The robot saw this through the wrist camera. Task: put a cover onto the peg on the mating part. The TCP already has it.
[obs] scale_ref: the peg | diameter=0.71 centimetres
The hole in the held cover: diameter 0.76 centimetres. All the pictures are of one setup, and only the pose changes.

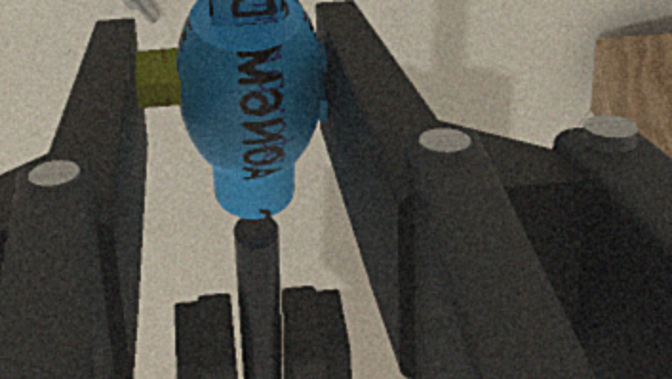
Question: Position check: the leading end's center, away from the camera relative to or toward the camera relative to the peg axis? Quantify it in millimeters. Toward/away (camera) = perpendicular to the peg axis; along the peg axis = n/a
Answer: 0.0 mm

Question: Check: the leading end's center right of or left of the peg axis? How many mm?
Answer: 0.0 mm

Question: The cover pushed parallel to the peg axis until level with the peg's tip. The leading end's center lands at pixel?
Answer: (256, 230)

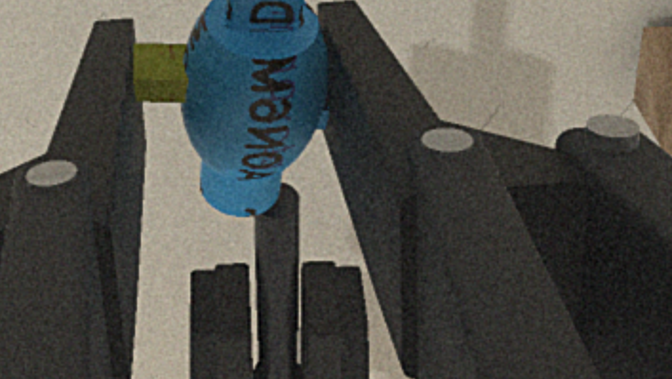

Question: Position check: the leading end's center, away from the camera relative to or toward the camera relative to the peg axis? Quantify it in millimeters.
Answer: 0.6 mm away

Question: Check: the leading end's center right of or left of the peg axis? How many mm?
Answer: 5.5 mm left

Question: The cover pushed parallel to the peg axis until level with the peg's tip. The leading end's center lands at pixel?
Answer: (239, 197)

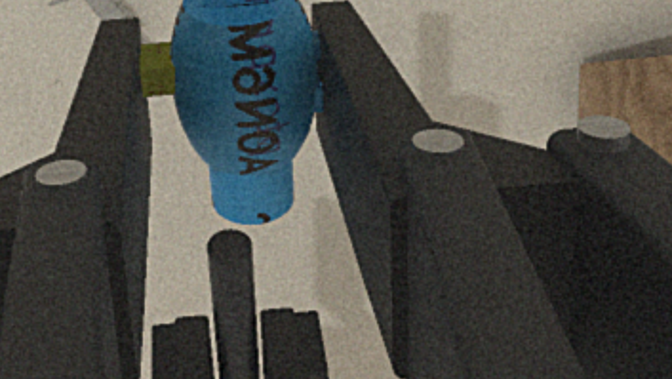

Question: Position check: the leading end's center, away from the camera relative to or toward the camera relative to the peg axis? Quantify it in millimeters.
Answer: 1.8 mm toward

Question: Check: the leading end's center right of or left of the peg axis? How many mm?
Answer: 4.0 mm right

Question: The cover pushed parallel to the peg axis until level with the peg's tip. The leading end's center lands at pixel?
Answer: (256, 253)

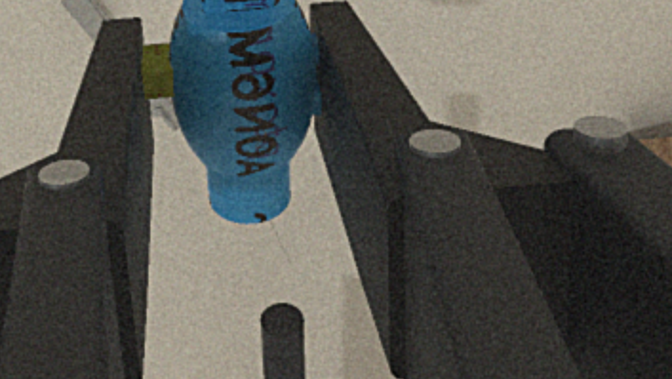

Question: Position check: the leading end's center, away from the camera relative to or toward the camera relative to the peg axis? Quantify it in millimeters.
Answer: 1.2 mm toward

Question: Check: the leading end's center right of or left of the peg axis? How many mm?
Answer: 4.0 mm left

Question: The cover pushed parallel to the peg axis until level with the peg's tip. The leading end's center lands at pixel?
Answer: (257, 326)

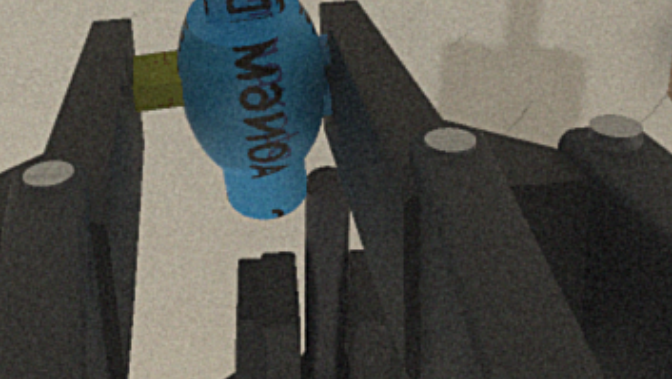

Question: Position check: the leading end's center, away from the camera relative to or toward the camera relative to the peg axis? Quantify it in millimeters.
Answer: 3.5 mm toward

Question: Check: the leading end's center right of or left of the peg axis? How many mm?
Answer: 9.1 mm left

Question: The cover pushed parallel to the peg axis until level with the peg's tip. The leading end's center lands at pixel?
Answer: (267, 200)

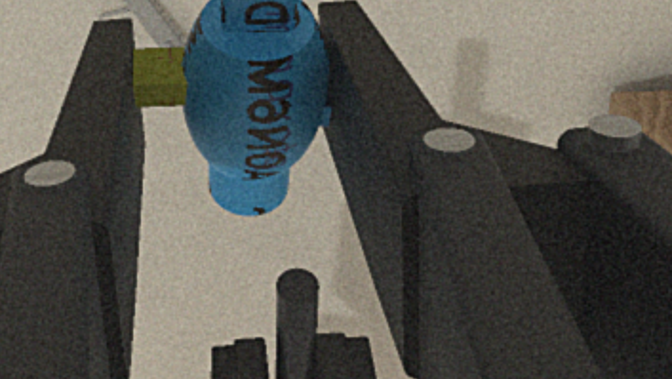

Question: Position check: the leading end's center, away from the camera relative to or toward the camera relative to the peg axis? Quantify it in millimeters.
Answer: 0.0 mm

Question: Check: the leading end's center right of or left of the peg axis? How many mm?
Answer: 7.8 mm left

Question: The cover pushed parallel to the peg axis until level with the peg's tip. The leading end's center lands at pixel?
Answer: (250, 284)

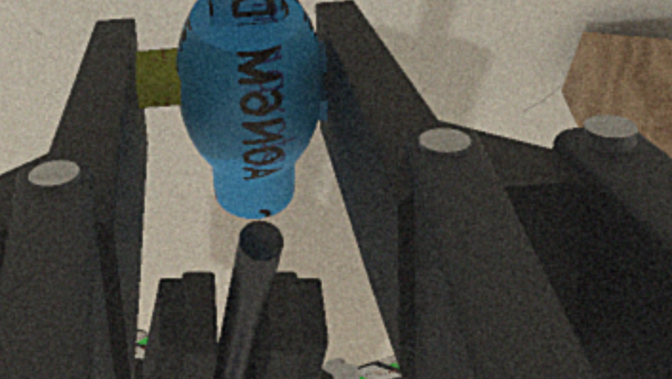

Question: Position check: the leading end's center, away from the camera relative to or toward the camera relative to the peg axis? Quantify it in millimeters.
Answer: 1.8 mm away

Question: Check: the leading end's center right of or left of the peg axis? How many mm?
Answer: 2.6 mm left

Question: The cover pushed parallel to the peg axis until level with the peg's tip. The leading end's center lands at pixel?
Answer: (246, 226)

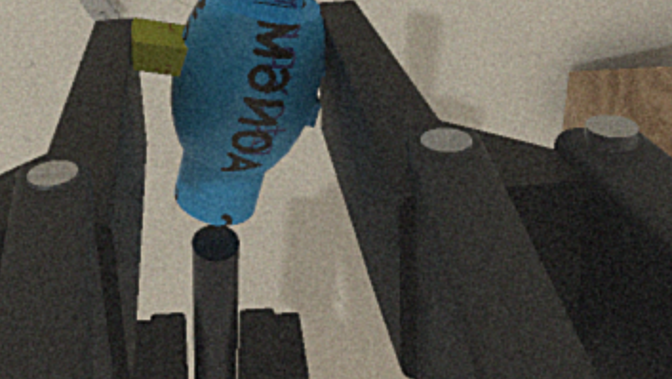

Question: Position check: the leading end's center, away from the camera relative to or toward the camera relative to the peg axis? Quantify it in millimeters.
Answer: 1.7 mm away

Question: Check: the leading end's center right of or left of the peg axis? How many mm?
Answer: 0.2 mm left

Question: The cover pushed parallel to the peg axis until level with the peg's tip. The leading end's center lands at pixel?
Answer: (214, 233)
